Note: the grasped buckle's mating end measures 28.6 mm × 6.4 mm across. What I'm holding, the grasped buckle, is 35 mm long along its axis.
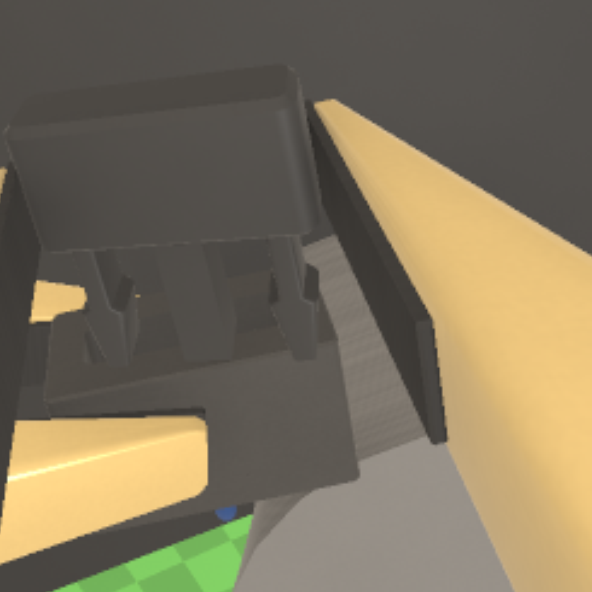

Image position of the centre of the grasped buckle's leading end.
[212, 343]

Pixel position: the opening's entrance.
[185, 326]

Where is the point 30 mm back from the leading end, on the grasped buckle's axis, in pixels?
[156, 134]

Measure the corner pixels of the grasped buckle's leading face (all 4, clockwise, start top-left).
[119, 328], [317, 319], [317, 360], [107, 367]

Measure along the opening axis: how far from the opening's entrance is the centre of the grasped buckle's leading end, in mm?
8.0 mm

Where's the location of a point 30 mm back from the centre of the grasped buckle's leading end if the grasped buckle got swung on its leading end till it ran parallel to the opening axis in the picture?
[164, 127]

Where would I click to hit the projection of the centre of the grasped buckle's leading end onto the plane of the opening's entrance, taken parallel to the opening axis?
[223, 394]

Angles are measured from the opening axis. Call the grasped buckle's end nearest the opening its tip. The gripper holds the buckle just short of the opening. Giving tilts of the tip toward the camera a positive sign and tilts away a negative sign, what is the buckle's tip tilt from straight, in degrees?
-2°

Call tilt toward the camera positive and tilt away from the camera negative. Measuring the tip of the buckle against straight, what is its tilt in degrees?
-2°

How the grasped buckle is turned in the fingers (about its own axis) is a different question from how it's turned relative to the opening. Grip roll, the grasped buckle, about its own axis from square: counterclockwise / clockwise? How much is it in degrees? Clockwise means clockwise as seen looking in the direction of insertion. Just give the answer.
clockwise, 14 degrees

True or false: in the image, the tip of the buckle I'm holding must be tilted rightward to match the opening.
False

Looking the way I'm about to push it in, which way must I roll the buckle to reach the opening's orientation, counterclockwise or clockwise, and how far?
Counterclockwise, 14°.

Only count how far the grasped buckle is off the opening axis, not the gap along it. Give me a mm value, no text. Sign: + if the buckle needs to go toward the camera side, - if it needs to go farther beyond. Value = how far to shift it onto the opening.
-14.0

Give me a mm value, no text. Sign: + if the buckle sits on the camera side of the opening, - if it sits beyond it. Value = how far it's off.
14.0

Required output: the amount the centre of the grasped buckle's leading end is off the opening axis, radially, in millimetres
14.3 mm
